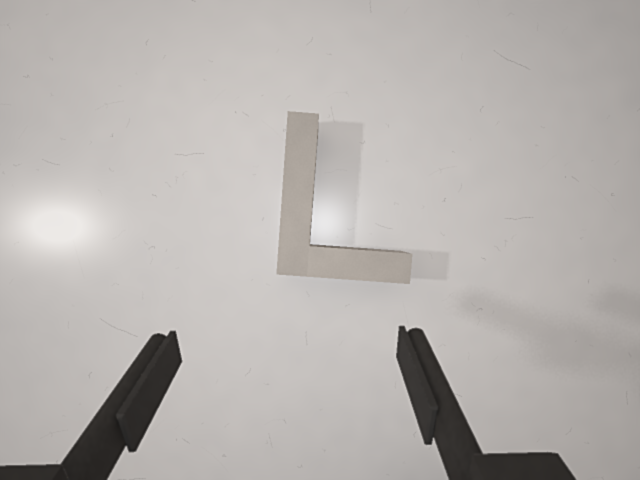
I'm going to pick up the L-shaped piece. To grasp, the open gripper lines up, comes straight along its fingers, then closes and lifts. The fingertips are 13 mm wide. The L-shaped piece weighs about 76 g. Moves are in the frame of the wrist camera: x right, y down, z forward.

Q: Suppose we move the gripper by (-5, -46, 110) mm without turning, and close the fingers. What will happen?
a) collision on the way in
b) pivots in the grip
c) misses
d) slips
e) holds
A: e

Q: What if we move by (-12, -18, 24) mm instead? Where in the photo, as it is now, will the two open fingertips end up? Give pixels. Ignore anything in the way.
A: (175, 281) and (353, 277)

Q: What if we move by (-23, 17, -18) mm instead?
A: (69, 427) and (330, 421)
